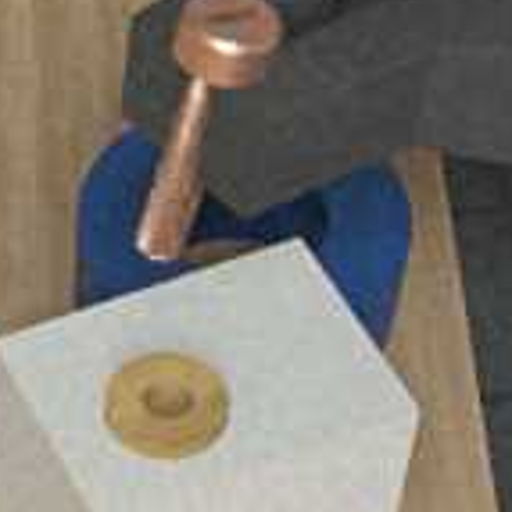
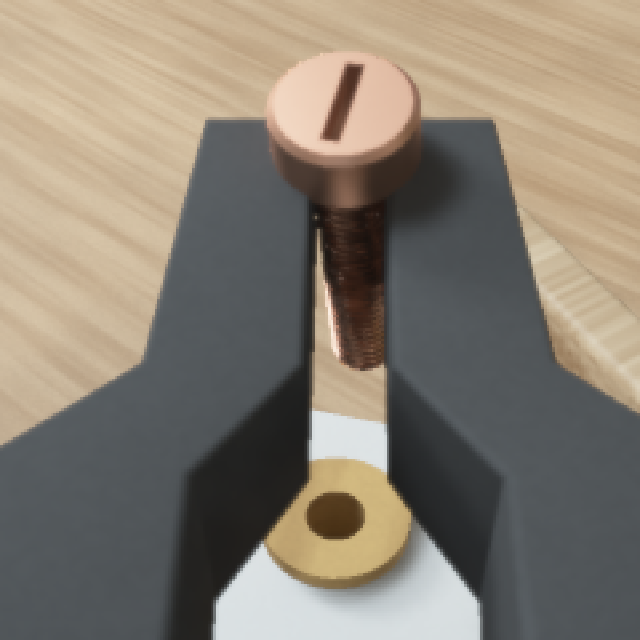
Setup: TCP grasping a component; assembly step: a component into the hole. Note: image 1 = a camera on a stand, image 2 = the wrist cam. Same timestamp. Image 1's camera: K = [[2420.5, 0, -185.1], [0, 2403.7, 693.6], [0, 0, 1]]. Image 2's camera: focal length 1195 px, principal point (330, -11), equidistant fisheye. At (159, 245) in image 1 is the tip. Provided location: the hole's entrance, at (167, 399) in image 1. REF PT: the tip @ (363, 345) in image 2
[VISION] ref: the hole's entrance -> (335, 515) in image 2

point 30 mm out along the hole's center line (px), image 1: (182, 240)
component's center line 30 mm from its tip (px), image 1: (223, 49)
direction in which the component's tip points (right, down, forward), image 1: [-0.13, 0.59, 0.80]
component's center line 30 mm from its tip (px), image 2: (346, 141)
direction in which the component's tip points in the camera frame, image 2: [0.07, 0.74, 0.67]
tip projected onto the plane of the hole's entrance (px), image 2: (360, 507)
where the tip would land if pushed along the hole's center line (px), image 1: (146, 390)
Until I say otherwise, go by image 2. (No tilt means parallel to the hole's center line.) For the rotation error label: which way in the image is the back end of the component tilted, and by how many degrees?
Left, 3°
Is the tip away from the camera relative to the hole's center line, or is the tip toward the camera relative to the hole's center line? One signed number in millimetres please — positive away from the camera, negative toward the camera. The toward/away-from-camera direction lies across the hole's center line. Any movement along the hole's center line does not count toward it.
1.2
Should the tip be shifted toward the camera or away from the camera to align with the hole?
toward
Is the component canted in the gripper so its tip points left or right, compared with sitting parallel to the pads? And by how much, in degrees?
right, 3 degrees
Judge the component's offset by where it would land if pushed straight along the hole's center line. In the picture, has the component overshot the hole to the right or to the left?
It has overshot to the right.
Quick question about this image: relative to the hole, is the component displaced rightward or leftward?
It's displaced rightward.
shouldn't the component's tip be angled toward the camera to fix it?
yes
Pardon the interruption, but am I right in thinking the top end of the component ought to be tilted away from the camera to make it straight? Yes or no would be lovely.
Yes
